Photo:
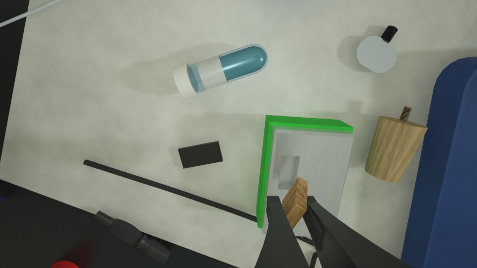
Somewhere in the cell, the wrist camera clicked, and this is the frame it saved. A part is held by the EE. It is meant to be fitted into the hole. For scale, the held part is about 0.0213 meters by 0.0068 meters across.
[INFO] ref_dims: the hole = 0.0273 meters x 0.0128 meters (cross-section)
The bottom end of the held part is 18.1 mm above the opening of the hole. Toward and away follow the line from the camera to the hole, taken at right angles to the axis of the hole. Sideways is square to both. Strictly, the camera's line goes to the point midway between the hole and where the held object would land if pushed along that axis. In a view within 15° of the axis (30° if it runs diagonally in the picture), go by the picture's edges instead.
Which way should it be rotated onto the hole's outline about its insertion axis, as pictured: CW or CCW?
CCW
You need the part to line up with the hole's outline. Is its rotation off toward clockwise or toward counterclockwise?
It's off toward clockwise.
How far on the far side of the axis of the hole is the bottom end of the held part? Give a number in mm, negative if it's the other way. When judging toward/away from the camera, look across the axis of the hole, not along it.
4.0
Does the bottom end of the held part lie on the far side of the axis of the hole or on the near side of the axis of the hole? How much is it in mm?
far side, 4.0 mm
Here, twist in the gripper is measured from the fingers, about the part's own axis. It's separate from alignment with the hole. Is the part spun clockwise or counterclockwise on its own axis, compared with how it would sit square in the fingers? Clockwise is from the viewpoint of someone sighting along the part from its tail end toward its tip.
clockwise
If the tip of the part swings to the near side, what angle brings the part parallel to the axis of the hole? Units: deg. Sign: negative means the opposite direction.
8
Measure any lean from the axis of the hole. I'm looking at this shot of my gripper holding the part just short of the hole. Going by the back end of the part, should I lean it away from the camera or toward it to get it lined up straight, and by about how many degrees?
Away from the camera, 8°
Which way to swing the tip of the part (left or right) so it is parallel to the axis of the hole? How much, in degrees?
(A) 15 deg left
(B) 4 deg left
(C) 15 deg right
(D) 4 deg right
A
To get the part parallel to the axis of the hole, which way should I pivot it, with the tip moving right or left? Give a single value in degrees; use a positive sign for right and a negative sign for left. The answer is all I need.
-15
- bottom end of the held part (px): (294,191)
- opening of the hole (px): (288,173)
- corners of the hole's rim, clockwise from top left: (282,155), (300,156), (294,190), (277,189)
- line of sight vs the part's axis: 29 deg
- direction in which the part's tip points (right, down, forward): [0.29, -0.26, 0.92]
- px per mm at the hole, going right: 1.4
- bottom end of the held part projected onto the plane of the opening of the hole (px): (289,178)
